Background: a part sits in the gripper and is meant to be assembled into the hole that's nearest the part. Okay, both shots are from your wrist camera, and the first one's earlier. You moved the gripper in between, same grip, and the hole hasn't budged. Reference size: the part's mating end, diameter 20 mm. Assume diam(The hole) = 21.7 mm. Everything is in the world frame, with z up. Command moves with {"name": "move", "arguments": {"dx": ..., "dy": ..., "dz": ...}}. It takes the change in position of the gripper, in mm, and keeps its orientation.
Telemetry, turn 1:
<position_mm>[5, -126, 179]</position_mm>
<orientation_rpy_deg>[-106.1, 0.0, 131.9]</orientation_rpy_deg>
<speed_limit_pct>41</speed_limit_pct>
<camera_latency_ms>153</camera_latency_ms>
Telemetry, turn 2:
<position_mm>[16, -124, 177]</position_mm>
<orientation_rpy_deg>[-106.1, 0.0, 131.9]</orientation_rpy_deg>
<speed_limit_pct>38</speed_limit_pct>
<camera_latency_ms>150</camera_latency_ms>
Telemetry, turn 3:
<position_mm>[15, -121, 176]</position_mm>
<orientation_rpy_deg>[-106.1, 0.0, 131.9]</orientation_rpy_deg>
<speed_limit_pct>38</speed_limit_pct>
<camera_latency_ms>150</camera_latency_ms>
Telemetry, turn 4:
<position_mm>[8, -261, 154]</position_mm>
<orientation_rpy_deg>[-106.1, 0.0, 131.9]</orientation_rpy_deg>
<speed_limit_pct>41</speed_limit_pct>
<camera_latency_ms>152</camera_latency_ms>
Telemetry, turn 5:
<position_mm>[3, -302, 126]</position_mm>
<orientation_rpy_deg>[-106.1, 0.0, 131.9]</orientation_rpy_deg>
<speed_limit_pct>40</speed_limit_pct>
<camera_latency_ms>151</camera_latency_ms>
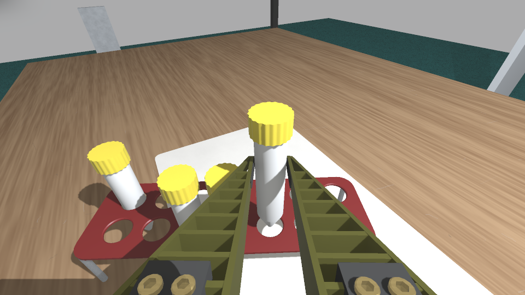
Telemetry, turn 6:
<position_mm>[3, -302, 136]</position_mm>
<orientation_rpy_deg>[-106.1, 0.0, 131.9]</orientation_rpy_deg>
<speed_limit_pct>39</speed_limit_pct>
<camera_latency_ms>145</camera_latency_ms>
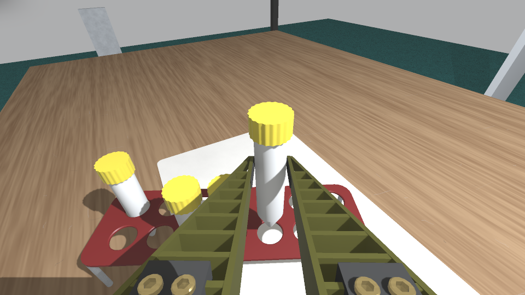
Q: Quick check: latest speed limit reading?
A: 39%
